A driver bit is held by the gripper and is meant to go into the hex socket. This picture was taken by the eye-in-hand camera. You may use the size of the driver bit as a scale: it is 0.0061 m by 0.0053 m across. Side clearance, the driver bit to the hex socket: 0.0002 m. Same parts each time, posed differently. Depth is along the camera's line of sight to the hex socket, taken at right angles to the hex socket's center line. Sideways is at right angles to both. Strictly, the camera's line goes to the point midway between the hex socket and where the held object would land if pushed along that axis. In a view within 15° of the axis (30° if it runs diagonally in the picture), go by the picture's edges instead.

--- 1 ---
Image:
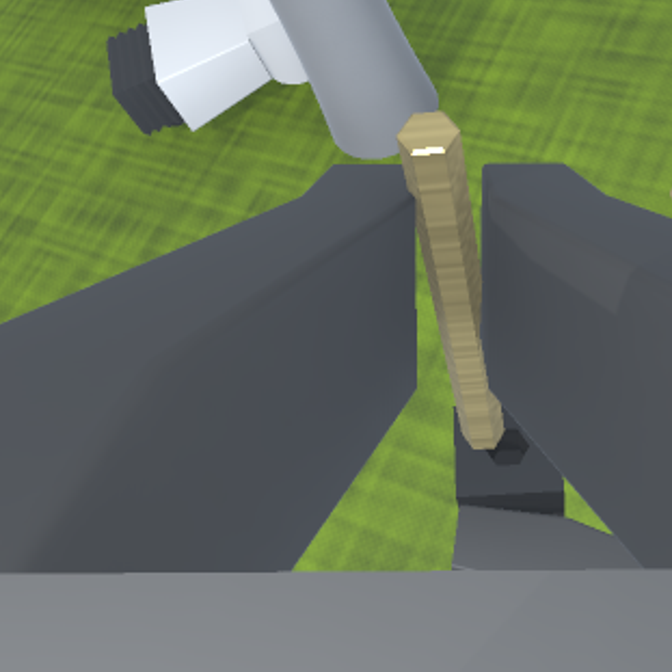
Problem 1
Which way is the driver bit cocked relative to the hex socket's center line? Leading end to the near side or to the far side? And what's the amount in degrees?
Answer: 0 deg
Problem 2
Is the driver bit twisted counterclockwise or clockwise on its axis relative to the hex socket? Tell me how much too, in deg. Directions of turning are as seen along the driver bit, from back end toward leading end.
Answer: 0 deg
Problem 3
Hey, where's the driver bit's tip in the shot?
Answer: (483, 433)
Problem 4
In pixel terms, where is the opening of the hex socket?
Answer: (507, 447)
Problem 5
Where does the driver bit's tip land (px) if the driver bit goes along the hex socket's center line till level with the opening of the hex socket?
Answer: (486, 447)

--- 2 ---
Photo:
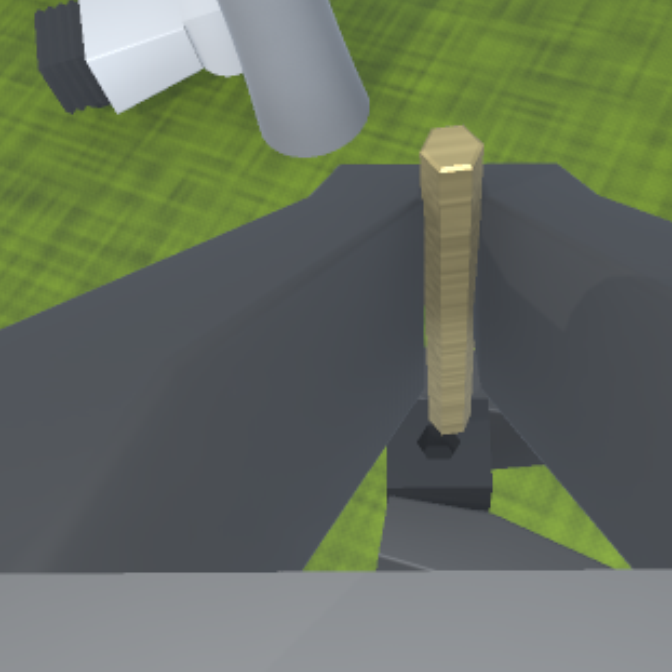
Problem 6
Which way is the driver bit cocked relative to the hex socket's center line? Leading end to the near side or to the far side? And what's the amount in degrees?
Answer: 5 deg to the far side
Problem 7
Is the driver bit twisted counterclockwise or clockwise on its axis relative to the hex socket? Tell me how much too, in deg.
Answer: 8 deg counterclockwise
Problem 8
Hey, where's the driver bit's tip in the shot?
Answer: (449, 417)
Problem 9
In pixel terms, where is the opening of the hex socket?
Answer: (438, 442)
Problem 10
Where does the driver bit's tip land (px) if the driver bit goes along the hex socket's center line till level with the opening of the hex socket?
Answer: (448, 437)

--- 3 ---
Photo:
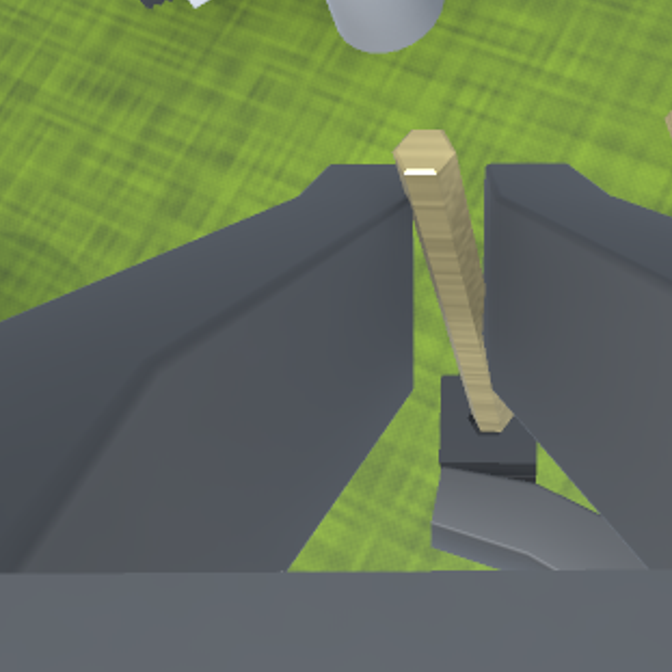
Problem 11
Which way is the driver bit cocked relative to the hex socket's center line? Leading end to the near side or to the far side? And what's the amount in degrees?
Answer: 6 deg to the near side
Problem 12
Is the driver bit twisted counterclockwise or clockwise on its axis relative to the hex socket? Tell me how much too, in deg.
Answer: 5 deg clockwise
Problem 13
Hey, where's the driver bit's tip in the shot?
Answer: (492, 415)
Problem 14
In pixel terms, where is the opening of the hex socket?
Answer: (488, 417)
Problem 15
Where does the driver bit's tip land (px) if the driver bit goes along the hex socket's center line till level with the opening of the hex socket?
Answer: (495, 444)

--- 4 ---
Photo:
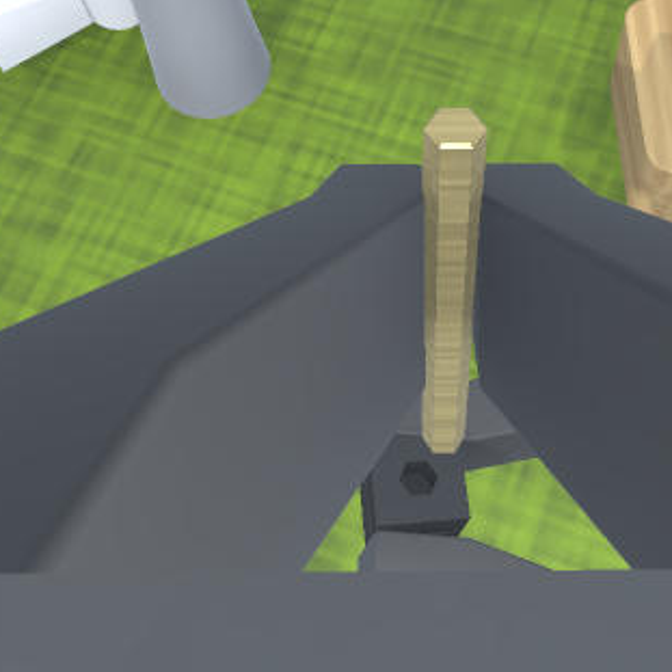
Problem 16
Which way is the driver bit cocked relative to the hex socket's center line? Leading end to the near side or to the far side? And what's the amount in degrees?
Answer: 5 deg to the near side
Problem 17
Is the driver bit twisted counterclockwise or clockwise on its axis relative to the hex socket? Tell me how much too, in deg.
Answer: 7 deg clockwise
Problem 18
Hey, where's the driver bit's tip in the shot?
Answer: (443, 437)
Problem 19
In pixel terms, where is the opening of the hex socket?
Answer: (418, 478)
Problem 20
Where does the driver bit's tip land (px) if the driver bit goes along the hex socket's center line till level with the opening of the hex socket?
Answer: (421, 486)

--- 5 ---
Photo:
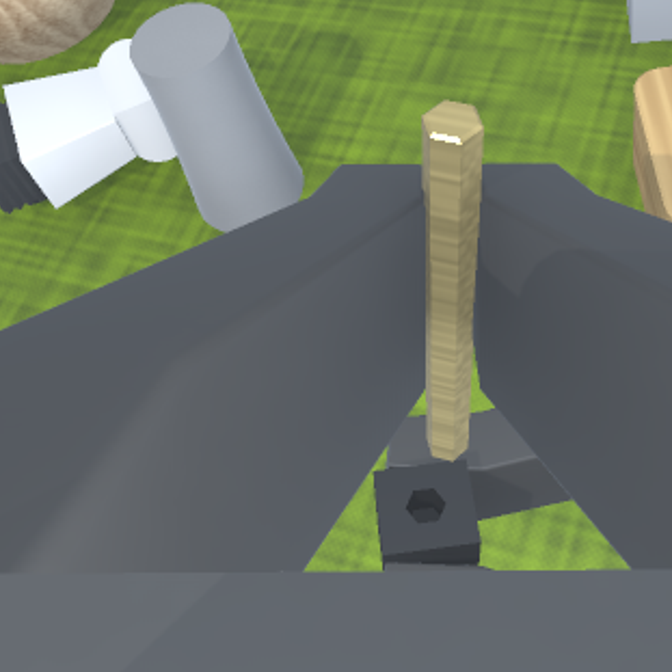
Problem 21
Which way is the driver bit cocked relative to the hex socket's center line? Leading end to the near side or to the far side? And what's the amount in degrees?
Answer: 0 deg
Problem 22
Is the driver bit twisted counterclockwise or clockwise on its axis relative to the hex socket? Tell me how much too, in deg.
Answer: 24 deg clockwise
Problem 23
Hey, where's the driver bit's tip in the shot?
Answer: (447, 443)
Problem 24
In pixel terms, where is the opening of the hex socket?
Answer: (425, 505)
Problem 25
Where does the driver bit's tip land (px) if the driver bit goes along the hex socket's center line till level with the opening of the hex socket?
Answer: (445, 512)
